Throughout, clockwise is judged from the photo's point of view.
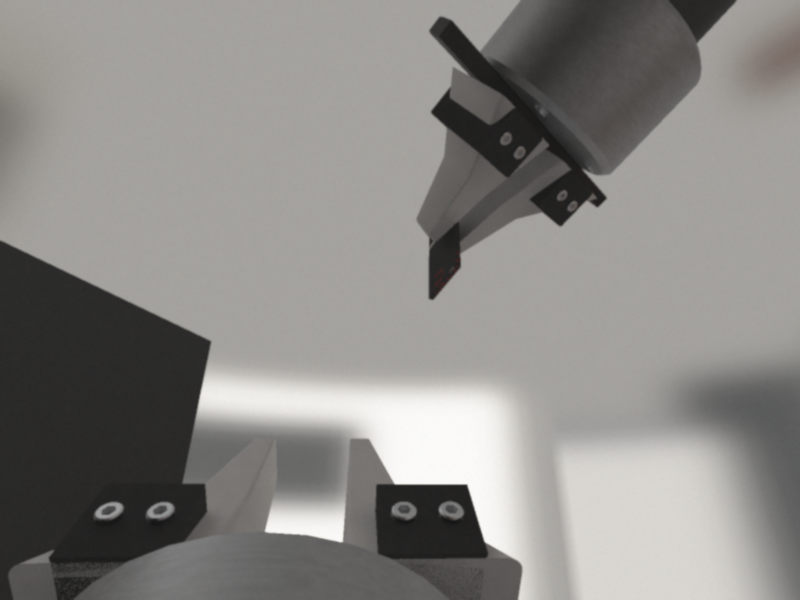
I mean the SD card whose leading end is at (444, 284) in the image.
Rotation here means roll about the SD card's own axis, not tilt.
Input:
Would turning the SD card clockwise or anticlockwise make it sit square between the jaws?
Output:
clockwise
